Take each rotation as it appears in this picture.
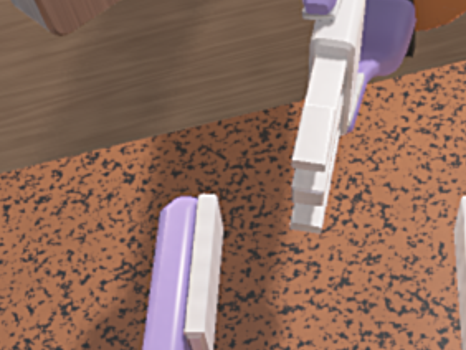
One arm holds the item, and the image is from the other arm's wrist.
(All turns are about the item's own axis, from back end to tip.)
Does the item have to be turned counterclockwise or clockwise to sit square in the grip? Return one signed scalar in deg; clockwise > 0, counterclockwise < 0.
-9.6
